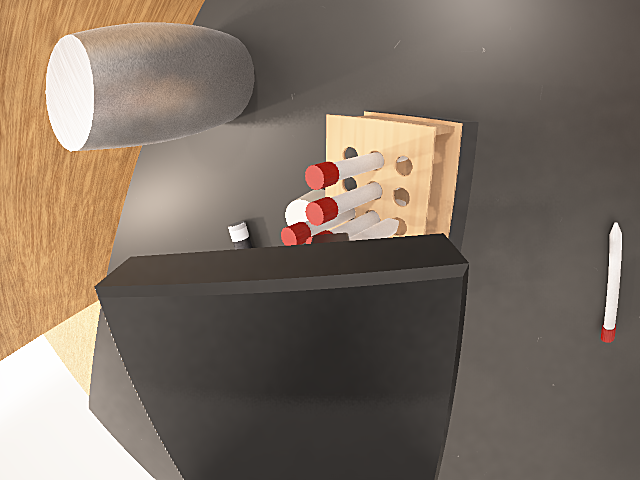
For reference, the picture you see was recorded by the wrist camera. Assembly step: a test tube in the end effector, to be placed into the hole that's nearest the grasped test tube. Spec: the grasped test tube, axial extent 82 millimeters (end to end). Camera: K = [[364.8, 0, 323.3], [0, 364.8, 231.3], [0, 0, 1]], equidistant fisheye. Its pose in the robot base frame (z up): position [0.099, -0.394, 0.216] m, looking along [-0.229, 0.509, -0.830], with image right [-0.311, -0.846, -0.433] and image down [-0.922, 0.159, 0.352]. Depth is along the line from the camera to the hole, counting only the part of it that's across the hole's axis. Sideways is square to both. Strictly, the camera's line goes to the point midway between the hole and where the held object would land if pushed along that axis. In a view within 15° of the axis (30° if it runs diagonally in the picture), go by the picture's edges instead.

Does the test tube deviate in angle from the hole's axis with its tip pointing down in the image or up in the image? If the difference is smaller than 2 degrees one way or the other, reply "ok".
ok
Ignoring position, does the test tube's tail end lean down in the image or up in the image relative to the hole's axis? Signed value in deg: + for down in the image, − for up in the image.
0
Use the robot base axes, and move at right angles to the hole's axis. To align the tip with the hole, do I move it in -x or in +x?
-x
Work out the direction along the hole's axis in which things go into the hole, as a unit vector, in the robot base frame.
[-0.09, -0.23, -0.97]
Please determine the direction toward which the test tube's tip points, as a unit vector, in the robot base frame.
[-0.09, -0.23, -0.97]
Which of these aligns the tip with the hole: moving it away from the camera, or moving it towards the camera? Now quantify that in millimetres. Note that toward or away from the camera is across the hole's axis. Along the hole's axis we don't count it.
Away, 2.3 mm
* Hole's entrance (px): (397, 227)
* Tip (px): (397, 222)
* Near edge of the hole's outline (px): (404, 223)
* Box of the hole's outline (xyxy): [389, 218, 406, 235]
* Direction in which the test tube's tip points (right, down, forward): [0.64, -0.30, 0.71]
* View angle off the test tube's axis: 34 degrees
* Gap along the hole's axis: 1.6 mm
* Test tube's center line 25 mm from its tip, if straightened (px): (369, 237)
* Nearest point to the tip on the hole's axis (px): (396, 227)
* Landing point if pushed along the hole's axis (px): (399, 221)
